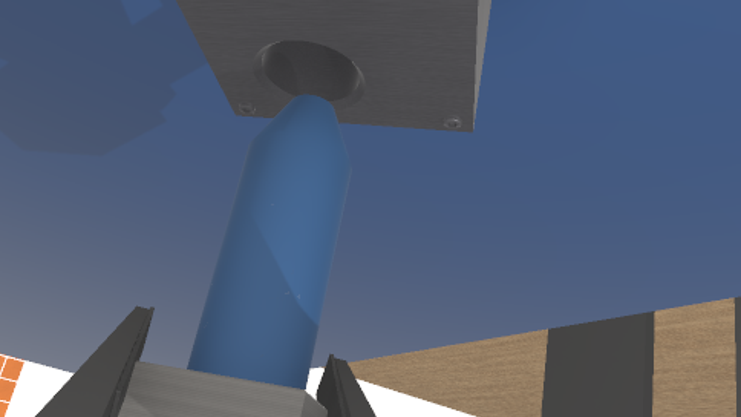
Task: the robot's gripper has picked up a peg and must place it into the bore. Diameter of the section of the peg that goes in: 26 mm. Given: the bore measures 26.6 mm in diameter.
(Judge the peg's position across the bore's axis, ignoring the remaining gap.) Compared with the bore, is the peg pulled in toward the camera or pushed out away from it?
Pulled in

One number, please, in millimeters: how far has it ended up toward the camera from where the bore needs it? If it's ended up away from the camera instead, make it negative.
+4.8 mm

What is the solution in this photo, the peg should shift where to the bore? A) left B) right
A

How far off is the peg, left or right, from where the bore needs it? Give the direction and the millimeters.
2.8 mm right
